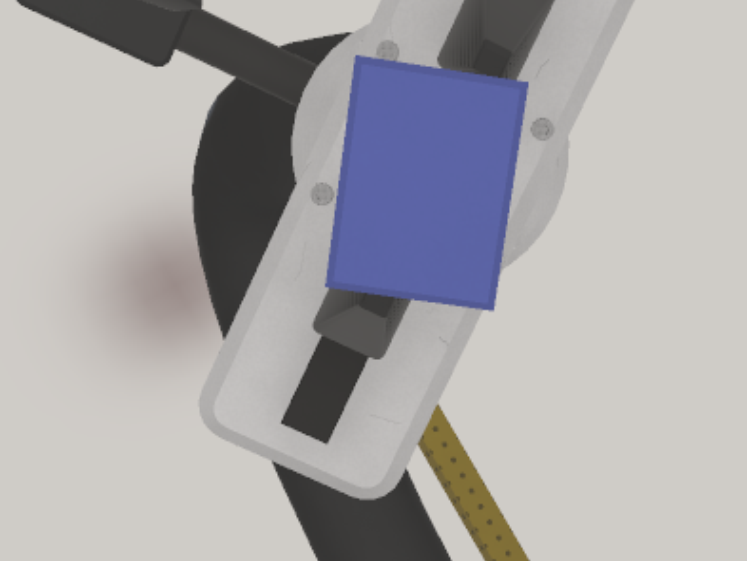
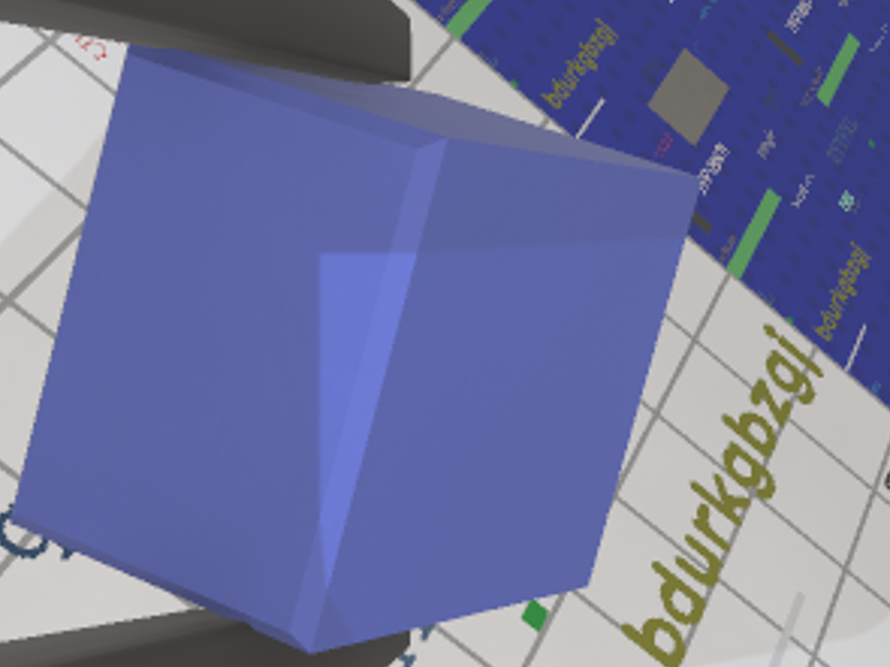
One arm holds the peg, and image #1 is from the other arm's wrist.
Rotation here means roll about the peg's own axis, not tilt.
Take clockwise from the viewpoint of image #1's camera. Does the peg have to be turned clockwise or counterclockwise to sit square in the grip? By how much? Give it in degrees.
17° clockwise
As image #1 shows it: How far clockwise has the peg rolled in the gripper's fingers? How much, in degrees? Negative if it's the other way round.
-17
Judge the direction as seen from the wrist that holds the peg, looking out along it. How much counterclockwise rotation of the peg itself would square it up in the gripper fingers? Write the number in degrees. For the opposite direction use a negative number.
17
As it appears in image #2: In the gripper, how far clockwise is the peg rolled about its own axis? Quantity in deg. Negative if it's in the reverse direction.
17
